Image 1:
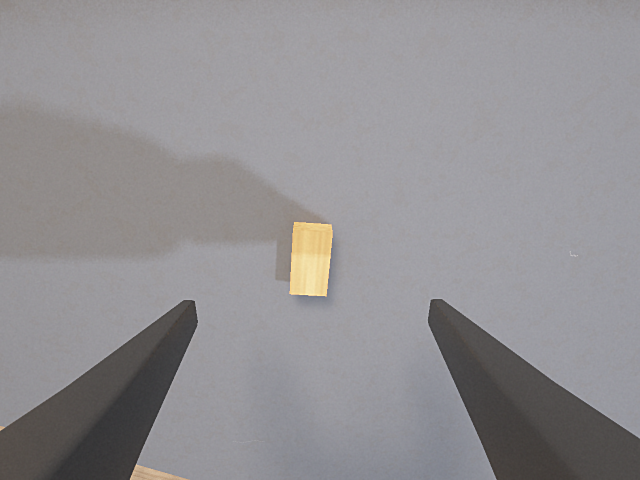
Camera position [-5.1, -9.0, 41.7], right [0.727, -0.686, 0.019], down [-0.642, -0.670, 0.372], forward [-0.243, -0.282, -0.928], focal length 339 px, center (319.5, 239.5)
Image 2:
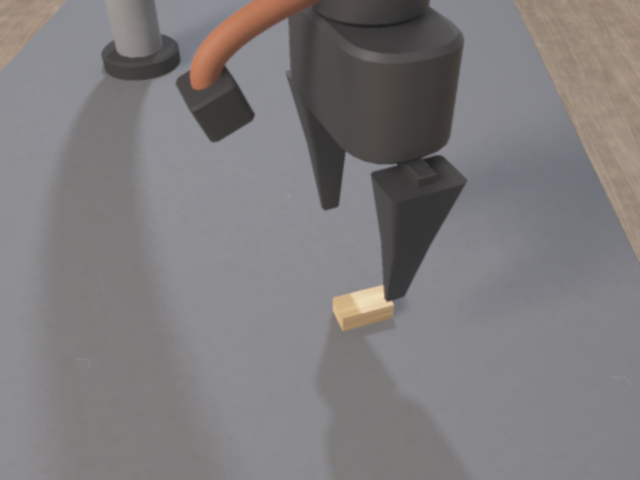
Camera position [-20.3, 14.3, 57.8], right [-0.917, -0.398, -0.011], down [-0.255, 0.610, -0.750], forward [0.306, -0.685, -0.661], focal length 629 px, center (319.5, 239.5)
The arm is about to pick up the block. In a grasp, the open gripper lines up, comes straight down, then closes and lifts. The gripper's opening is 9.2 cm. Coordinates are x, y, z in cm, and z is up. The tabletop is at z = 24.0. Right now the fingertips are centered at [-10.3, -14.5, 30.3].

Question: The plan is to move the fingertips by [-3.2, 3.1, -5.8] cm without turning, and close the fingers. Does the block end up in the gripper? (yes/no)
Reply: no

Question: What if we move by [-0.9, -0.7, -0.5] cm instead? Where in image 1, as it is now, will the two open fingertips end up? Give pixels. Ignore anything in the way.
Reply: [198, 327] and [417, 325]

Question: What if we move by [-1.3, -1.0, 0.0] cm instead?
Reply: [195, 345] and [417, 344]

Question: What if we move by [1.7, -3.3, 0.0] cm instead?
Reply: [286, 336] and [509, 334]

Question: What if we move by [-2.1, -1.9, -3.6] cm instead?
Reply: [220, 318] and [396, 317]

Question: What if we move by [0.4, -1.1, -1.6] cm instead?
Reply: [234, 301] and [440, 300]

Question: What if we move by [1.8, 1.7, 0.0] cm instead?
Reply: [191, 254] and [441, 253]

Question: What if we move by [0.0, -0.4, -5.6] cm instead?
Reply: [234, 258] and [401, 257]

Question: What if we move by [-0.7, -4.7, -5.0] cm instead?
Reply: [280, 319] and [439, 318]
